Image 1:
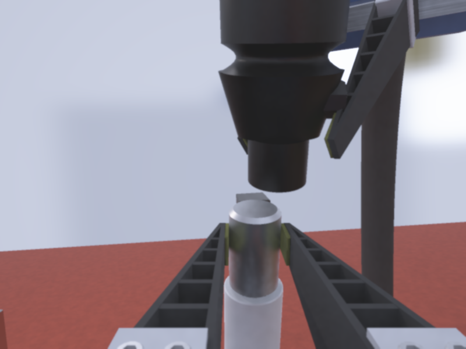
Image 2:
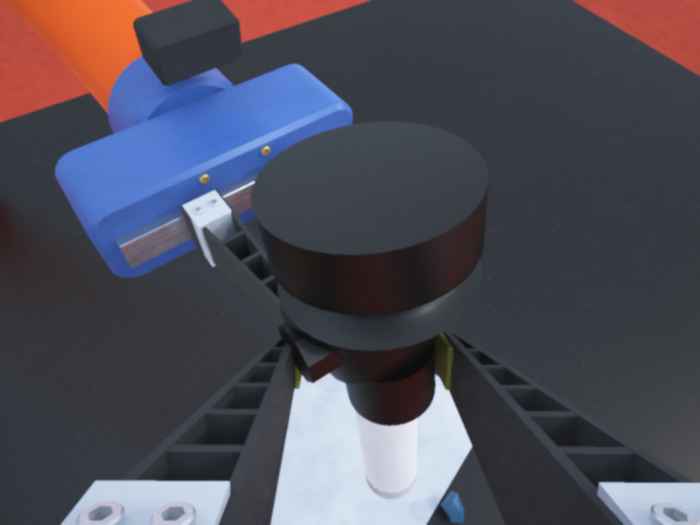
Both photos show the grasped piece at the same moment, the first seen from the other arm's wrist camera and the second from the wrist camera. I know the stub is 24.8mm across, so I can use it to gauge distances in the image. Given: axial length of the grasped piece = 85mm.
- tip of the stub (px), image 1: (255, 208)
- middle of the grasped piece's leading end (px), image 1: (276, 180)
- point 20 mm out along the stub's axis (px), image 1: (256, 167)
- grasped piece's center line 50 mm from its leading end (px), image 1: (280, 82)
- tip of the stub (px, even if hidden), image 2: (380, 336)
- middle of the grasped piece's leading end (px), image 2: (391, 386)
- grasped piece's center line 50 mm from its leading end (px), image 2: (379, 283)
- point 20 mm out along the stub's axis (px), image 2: (377, 304)
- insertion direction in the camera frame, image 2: [0.09, 0.69, 0.72]
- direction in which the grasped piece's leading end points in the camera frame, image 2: [0.12, 0.74, 0.66]
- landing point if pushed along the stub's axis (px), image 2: (391, 394)
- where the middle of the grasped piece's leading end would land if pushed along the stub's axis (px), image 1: (276, 191)

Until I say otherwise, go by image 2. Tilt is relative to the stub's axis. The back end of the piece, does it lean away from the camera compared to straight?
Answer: Yes

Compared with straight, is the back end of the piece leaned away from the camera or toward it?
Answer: Away from the camera

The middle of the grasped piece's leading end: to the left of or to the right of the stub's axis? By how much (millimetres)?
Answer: right, 2.7 mm

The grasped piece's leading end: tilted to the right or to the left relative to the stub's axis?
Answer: right

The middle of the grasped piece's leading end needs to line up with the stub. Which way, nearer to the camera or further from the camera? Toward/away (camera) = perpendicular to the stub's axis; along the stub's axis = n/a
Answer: further

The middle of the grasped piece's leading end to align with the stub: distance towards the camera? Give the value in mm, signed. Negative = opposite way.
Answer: -25.3
